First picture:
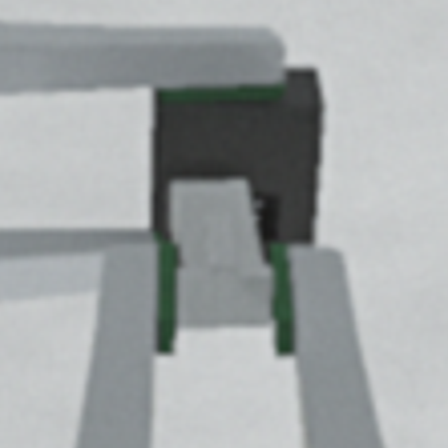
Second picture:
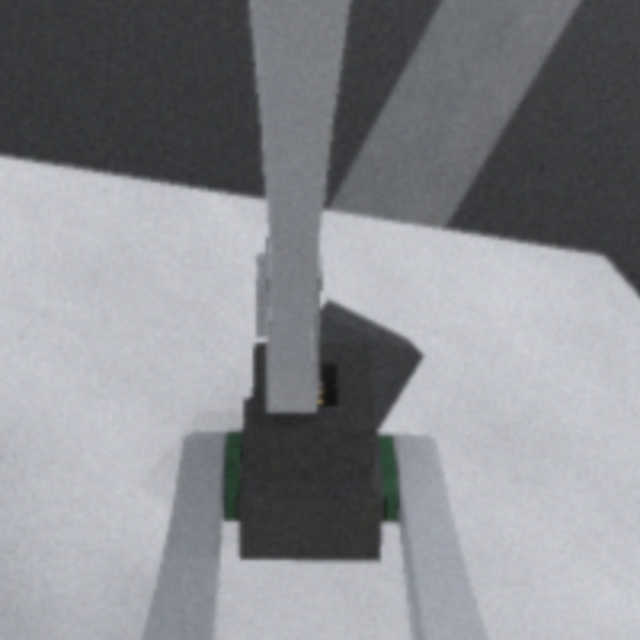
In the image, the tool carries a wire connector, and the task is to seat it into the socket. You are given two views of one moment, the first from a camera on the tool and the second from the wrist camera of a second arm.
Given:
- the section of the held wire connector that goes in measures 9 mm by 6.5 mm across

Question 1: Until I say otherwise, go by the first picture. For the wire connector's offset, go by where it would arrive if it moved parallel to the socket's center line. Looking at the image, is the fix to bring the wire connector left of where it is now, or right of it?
The fix is to bring it right.

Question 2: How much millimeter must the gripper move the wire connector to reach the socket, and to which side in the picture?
4 mm to the right

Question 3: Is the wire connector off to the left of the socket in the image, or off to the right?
It's off to the left.

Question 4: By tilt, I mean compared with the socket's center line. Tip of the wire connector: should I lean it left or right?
Right.

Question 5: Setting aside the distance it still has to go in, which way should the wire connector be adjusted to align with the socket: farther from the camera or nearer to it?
Farther

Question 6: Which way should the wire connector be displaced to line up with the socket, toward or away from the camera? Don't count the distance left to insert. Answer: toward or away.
away
